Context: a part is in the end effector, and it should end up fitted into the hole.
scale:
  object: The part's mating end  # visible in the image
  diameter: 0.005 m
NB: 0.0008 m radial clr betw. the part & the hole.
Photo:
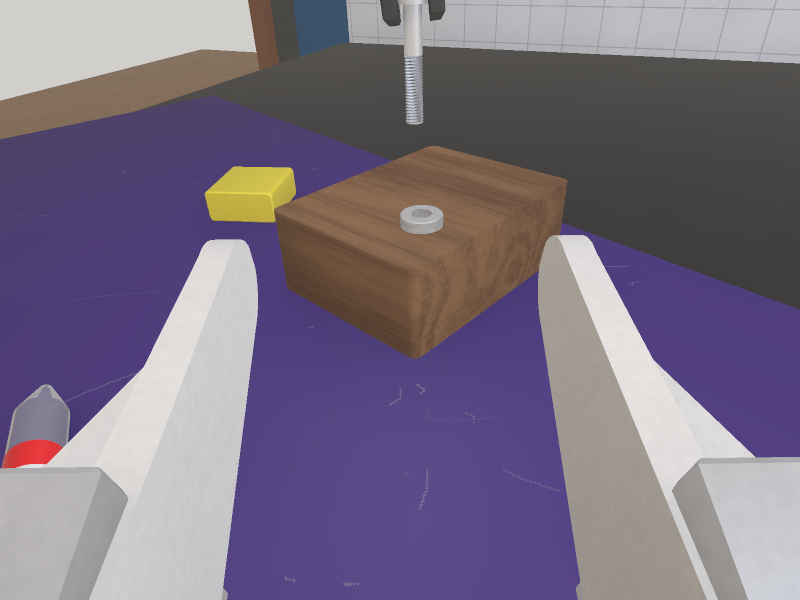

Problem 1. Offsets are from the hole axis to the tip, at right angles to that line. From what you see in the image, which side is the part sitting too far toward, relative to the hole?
The left
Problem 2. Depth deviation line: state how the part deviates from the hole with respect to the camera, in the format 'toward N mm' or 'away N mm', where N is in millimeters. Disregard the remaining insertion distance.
toward 1 mm
